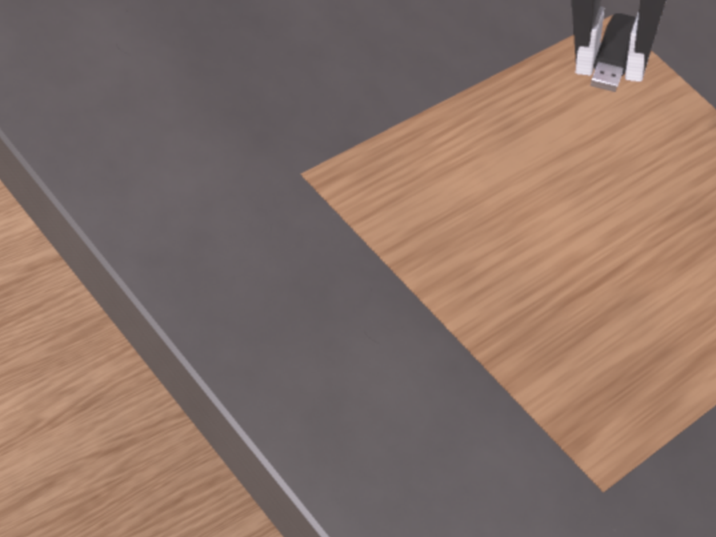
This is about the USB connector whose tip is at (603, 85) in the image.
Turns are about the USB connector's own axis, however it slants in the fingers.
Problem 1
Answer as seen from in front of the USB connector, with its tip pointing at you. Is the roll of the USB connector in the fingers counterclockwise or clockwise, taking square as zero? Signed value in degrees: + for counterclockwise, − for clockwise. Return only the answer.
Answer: -9
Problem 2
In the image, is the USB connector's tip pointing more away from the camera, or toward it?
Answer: Toward
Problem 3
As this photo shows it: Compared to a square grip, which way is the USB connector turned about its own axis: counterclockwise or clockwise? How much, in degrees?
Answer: Clockwise, 9°
